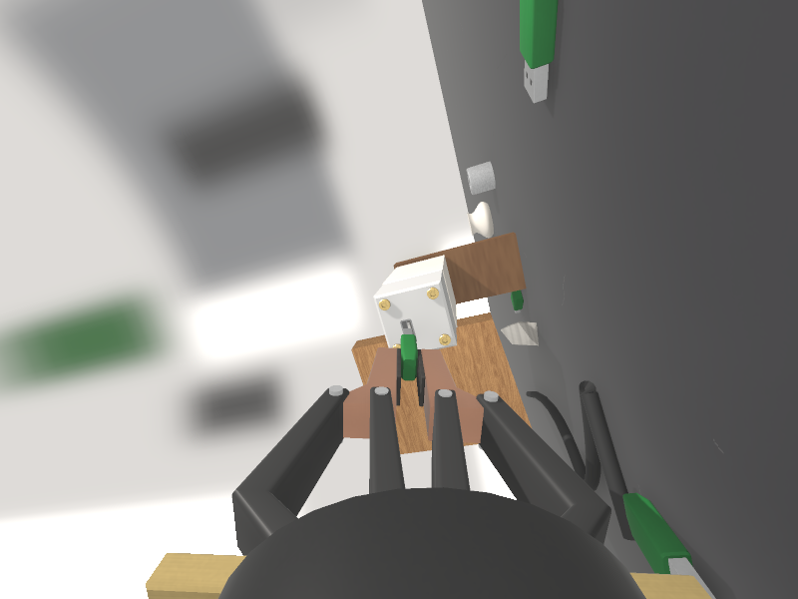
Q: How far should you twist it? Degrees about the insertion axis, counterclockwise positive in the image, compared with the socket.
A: +18
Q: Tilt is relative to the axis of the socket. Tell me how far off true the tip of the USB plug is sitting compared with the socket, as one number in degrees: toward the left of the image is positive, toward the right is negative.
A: 7°
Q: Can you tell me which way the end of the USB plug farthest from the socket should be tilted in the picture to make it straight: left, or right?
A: Left
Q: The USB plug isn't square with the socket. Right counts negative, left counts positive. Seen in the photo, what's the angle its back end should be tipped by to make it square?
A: 7°
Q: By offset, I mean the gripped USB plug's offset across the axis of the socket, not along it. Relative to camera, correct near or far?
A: Near
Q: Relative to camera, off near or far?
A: Far
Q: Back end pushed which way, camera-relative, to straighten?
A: Away from the camera.
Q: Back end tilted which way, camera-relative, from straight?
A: Toward the camera.
